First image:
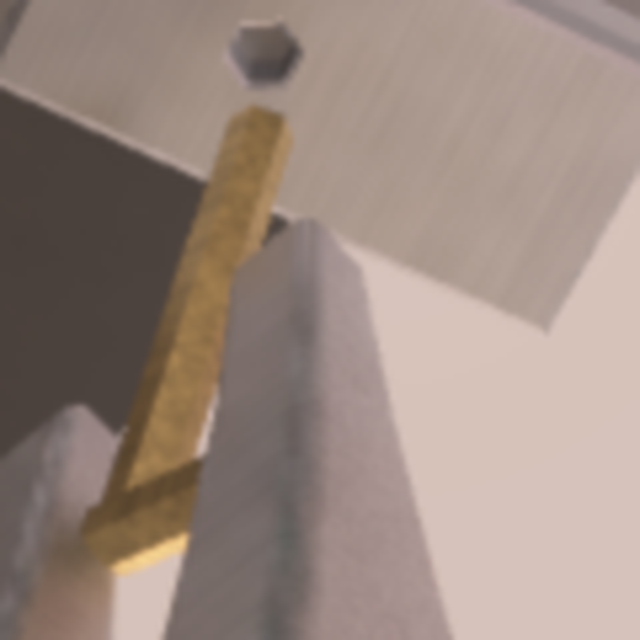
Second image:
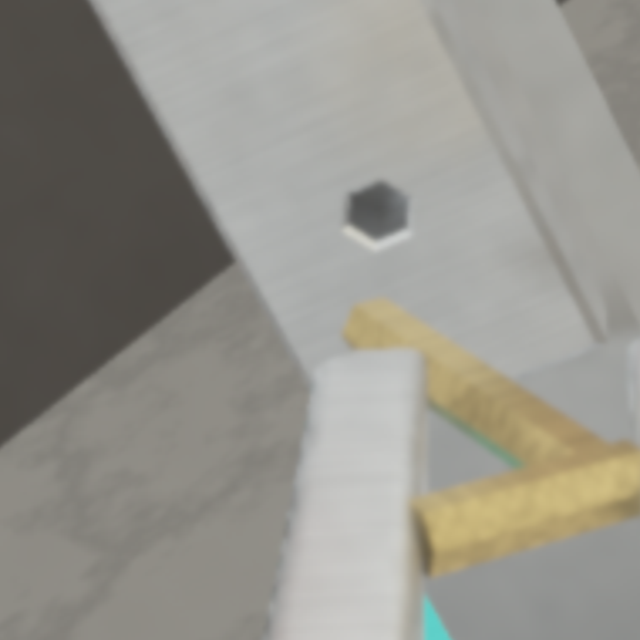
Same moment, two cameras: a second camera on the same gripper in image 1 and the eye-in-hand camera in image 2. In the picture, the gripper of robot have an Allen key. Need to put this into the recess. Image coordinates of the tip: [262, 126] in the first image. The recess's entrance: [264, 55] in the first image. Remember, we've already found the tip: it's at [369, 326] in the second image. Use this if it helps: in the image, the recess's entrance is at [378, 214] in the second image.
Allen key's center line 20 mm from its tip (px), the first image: [182, 375]
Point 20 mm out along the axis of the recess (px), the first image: [260, 158]
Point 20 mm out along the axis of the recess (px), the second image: [368, 370]
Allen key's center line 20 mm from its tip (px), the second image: [512, 423]
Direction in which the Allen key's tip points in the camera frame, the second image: [-0.49, -0.13, 0.86]
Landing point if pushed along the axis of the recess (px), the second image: [376, 216]
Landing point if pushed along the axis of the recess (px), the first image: [264, 53]
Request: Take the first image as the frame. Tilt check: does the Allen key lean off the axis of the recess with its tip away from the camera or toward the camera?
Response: Toward
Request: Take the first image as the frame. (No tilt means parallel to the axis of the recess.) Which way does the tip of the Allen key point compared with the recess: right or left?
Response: Right
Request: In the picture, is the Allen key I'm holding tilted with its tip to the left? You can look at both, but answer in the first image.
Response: No
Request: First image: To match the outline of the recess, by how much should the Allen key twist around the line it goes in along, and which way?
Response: Anticlockwise, 23°.
